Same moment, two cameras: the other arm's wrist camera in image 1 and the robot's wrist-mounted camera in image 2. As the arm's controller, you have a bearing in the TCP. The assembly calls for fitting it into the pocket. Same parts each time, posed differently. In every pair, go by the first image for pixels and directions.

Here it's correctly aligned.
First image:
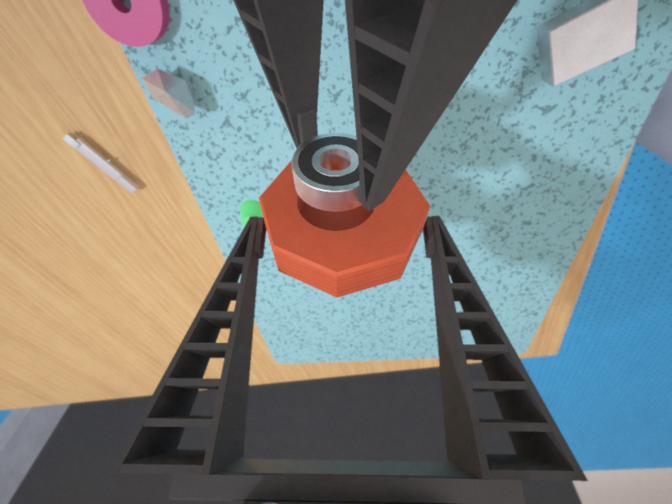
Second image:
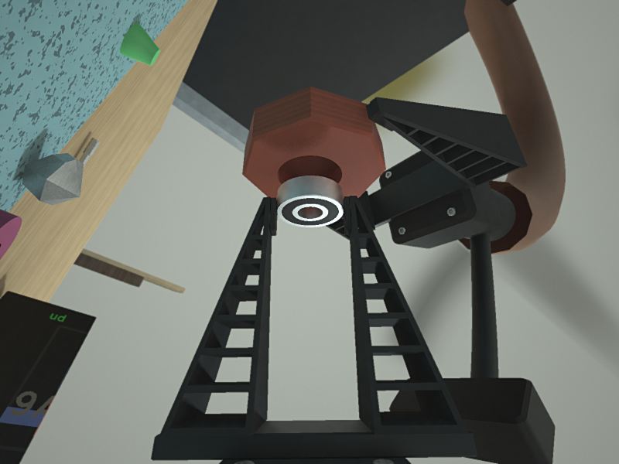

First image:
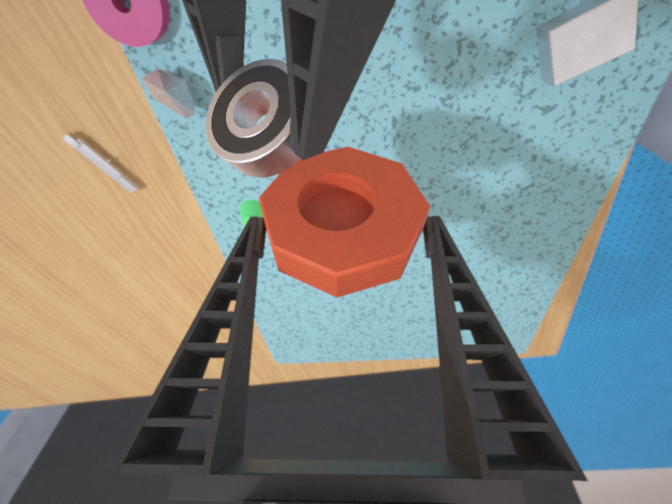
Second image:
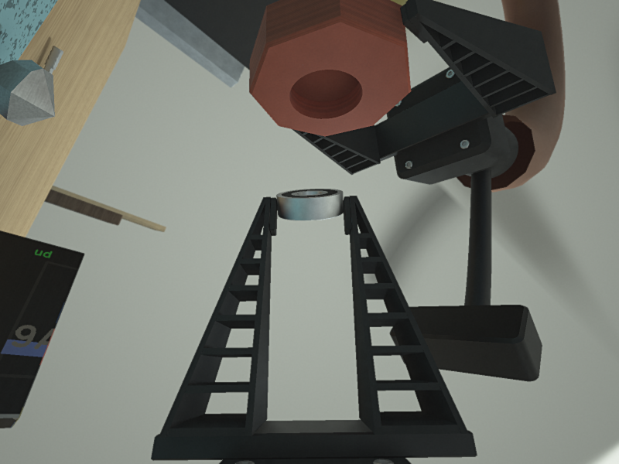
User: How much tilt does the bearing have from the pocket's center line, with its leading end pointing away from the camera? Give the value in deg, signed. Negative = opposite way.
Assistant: 19
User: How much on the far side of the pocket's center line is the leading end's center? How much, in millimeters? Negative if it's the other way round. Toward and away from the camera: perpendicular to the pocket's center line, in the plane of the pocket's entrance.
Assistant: -3.7
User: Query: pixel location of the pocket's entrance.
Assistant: (336, 199)

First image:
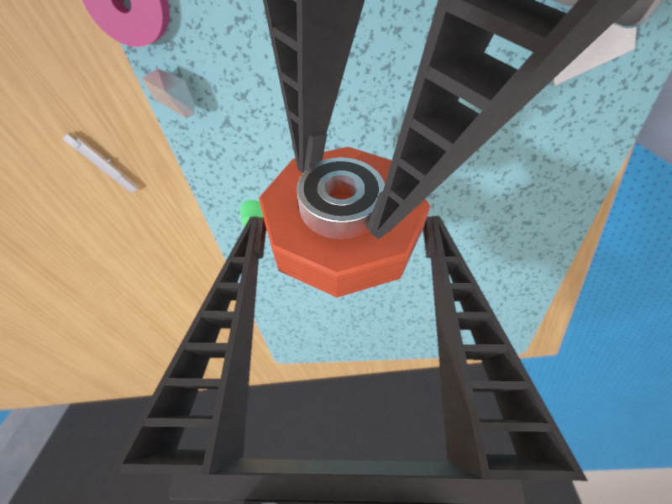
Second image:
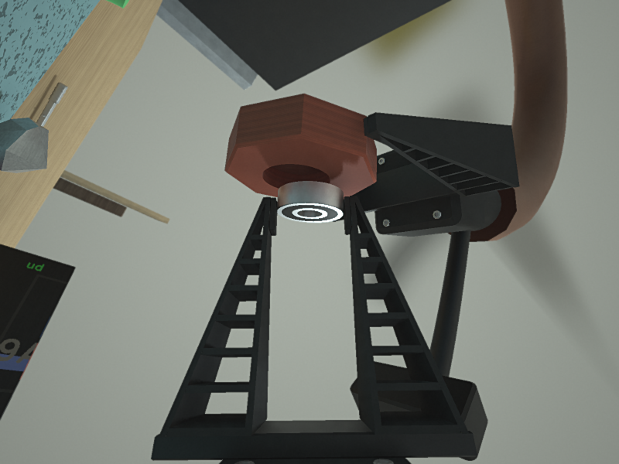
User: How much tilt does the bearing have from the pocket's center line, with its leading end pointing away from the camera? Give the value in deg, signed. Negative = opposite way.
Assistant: 1
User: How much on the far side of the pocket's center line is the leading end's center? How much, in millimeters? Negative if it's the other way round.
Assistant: -7.2
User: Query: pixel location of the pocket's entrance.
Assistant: (336, 199)
